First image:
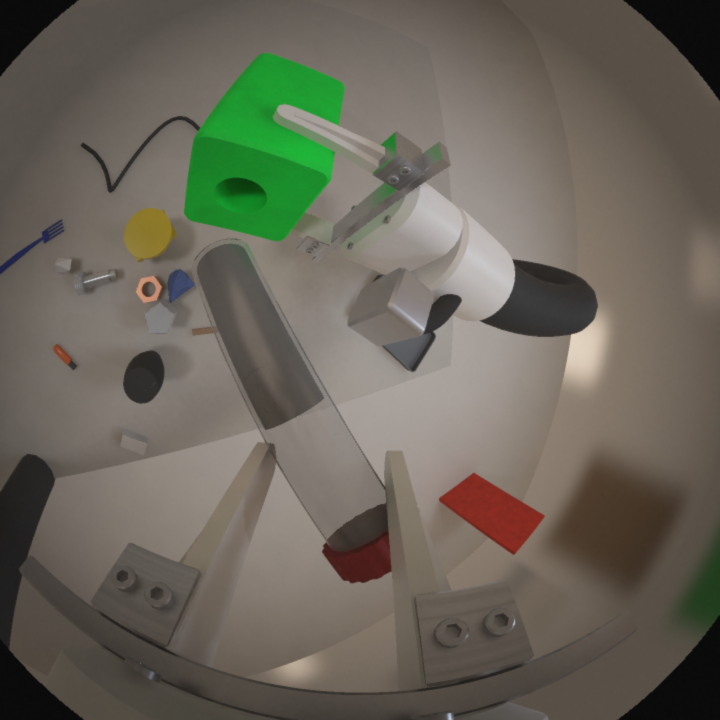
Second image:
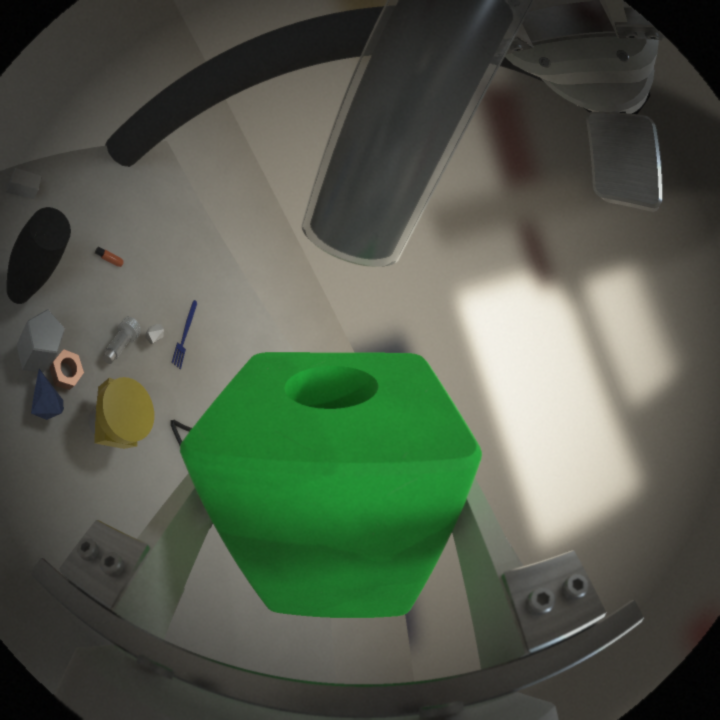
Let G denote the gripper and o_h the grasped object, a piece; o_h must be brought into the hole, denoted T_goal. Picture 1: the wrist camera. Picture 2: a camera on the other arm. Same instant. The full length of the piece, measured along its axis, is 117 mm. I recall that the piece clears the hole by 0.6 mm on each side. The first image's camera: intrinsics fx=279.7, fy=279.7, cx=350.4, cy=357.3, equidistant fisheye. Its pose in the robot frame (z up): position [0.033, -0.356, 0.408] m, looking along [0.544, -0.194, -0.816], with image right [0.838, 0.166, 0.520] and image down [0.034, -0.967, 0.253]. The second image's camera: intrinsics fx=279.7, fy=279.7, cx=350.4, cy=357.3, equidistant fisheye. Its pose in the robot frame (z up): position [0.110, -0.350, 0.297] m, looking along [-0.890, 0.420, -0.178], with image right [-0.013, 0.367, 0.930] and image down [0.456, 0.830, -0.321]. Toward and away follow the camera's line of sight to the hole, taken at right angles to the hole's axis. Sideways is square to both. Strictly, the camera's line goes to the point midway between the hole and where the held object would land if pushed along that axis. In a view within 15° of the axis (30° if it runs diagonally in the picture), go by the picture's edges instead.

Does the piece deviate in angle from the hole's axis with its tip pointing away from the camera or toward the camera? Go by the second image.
away

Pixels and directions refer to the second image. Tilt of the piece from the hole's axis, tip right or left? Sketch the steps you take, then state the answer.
Tip at [350, 240]
30 mm back along its center line: [399, 123]
If it were straight, that would be at [351, 127]
The difference has a component of 41.2 px right
At about 4.53 px/mm, that's 41.2 / 4.53 = 9.1 mm
Its rear end leans asin(9.1 / 30) = 18° that way, so its tip points left
Answer: left

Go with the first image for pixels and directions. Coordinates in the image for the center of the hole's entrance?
[240, 196]

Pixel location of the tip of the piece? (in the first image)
[221, 260]

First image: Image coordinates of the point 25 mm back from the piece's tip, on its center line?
[242, 310]

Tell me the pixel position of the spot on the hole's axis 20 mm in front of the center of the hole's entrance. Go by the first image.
[229, 230]

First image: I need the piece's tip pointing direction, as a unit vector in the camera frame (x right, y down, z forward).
[-0.51, -0.84, 0.19]

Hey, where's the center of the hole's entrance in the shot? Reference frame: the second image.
[331, 384]

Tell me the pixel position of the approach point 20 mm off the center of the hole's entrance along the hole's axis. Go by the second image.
[330, 311]

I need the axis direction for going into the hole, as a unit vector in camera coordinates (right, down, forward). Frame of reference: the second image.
[-0.01, 0.93, 0.36]

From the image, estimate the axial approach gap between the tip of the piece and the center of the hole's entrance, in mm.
37.6

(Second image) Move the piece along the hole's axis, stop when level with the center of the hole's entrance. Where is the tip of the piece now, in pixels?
[349, 384]

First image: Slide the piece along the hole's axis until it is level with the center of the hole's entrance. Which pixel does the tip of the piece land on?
[242, 189]

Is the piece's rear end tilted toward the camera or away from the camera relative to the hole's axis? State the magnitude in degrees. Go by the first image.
20° toward

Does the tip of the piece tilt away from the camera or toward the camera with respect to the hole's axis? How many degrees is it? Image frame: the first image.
20° away
